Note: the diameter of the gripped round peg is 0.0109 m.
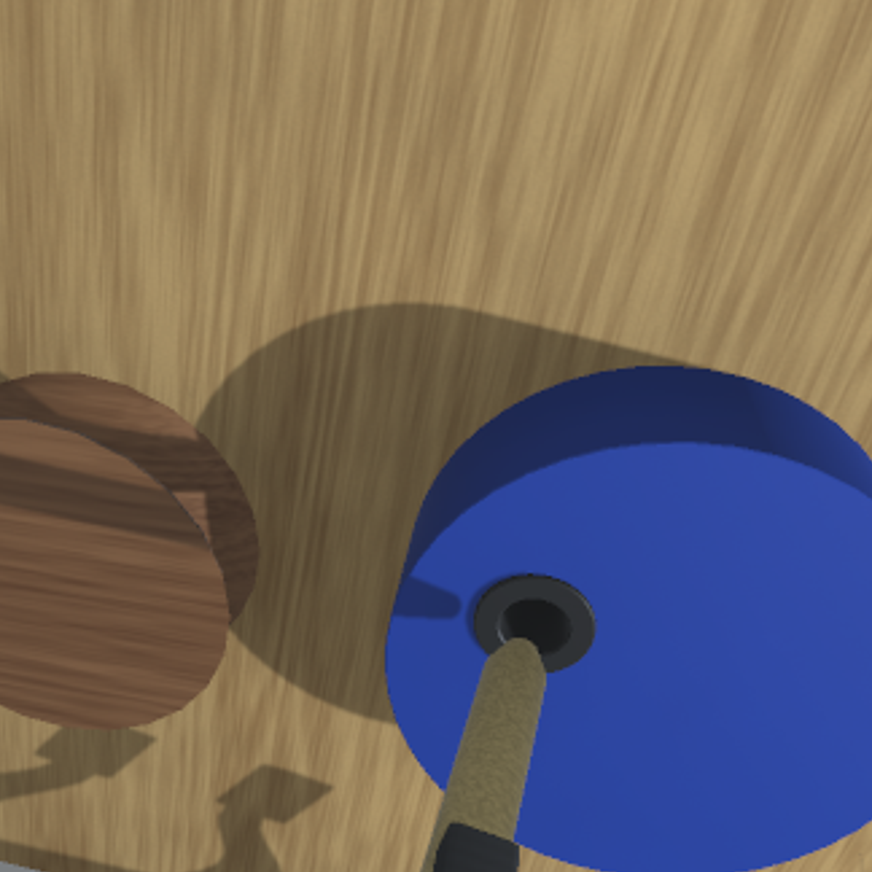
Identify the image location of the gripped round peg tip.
[520, 652]

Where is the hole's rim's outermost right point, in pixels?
[569, 630]

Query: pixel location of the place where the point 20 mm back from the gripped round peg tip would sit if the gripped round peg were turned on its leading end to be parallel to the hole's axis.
[515, 734]

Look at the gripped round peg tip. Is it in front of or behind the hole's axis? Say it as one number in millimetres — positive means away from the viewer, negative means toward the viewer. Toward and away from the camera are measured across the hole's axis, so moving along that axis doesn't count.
-0.2

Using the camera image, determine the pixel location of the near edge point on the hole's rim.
[535, 599]

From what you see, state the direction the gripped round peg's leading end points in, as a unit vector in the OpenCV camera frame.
[0.27, -0.43, 0.86]

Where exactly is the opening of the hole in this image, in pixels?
[533, 628]

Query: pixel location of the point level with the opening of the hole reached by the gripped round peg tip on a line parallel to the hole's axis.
[522, 626]

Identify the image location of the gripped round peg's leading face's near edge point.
[521, 638]

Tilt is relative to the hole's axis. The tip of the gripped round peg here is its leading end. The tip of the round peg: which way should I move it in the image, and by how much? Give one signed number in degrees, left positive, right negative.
7°

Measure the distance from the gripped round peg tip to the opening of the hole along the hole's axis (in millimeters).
7.5

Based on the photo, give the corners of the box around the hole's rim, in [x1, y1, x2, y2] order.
[499, 599, 569, 655]

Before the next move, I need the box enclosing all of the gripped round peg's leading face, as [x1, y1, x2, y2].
[503, 638, 538, 666]
